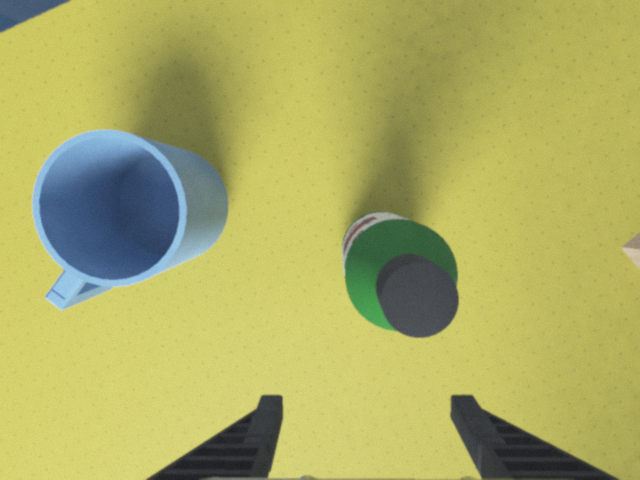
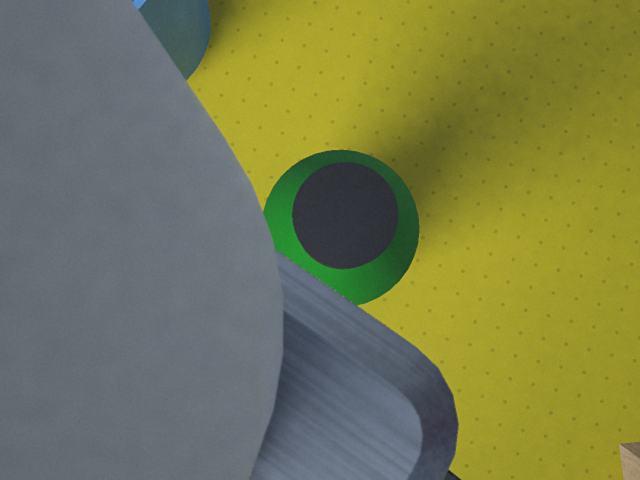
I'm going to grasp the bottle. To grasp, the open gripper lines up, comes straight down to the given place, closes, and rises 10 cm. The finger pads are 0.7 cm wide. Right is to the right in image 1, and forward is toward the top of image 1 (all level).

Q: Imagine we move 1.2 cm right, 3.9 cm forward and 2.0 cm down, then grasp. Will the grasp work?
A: Yes.
